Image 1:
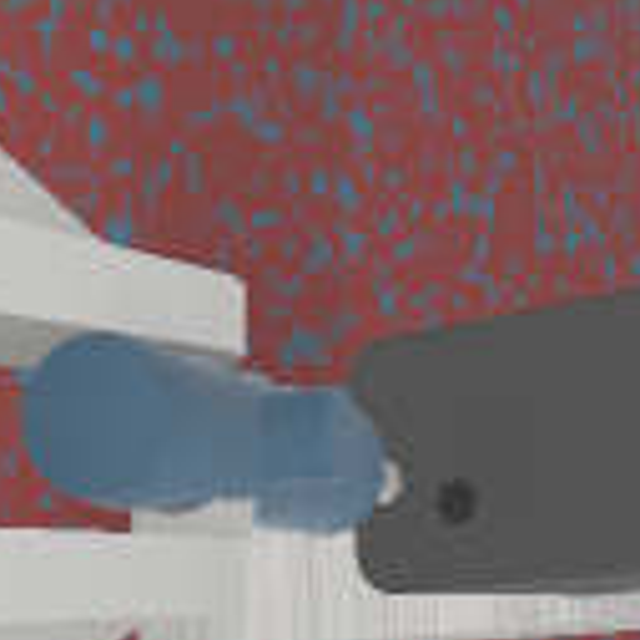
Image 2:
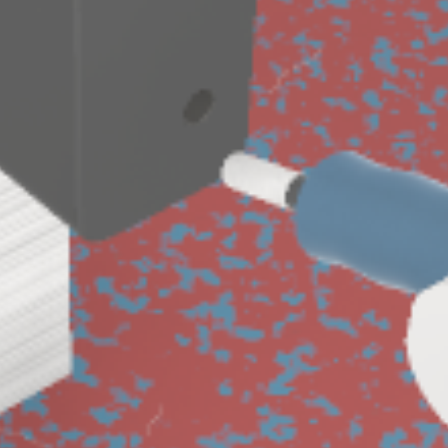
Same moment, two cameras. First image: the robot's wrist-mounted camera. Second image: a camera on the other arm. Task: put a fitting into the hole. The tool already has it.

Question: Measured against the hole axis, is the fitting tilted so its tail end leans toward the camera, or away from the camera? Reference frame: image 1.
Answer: Toward
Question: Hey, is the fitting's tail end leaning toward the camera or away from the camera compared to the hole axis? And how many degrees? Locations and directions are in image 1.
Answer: 17 deg toward
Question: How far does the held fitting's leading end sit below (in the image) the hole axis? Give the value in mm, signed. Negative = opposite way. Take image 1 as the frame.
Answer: -1.2
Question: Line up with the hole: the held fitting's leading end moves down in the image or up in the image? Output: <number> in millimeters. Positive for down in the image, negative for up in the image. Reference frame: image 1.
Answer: +1.2
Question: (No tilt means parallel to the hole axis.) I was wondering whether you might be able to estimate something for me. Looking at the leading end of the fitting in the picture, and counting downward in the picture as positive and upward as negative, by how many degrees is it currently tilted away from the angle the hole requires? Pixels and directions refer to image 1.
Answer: +3°
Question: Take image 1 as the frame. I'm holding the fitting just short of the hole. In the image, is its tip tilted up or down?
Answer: Down
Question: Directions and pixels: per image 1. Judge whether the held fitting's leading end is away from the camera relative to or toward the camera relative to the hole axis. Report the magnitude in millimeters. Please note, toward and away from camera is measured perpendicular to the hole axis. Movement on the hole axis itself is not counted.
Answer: 2.7 mm away
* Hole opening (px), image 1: (456, 501)
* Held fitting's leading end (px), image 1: (381, 481)
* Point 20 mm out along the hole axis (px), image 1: (312, 491)
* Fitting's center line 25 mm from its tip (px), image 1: (269, 456)
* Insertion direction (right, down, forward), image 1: [0.61, 0.00, 0.79]
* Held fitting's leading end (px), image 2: (235, 169)
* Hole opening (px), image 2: (199, 107)
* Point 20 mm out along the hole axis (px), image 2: (337, 208)
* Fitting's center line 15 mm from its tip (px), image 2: (340, 207)
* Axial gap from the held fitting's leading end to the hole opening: 7.5 mm
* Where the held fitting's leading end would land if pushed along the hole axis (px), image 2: (186, 133)
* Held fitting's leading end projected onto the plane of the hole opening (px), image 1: (432, 486)
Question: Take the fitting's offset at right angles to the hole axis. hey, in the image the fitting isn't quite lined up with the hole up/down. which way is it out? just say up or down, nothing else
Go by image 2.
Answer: down
